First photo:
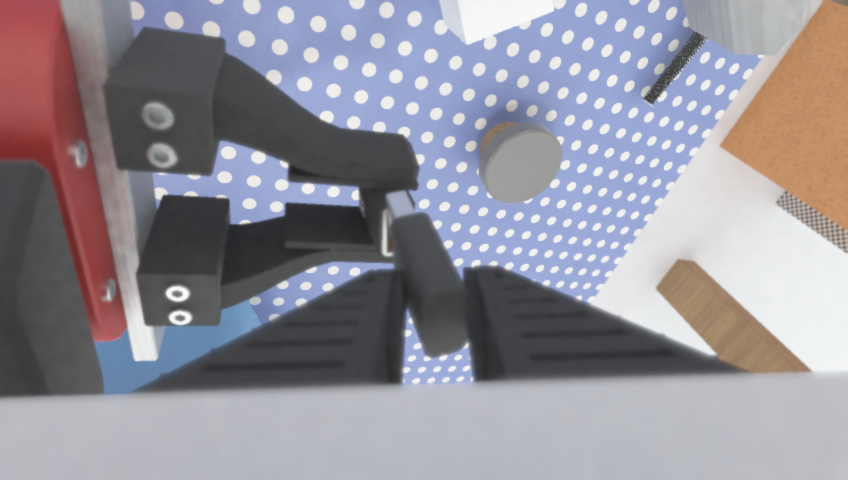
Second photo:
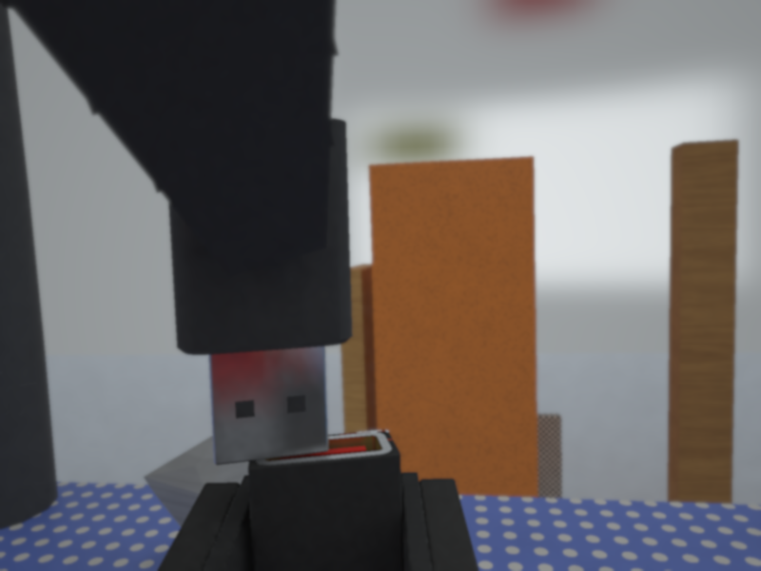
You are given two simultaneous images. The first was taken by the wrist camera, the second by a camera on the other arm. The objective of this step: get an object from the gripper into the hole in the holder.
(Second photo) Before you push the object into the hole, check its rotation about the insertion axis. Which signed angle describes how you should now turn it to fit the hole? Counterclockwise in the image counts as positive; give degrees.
-5.1°
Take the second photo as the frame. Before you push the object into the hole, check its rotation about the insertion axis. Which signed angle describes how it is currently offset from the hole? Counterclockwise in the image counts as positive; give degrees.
+5.1°
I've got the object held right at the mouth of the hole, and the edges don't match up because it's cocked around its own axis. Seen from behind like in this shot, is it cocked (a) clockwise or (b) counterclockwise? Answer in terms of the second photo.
b
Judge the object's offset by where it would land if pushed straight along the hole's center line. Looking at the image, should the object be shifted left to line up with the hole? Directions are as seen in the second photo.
No
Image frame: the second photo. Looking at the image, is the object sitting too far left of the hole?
Yes
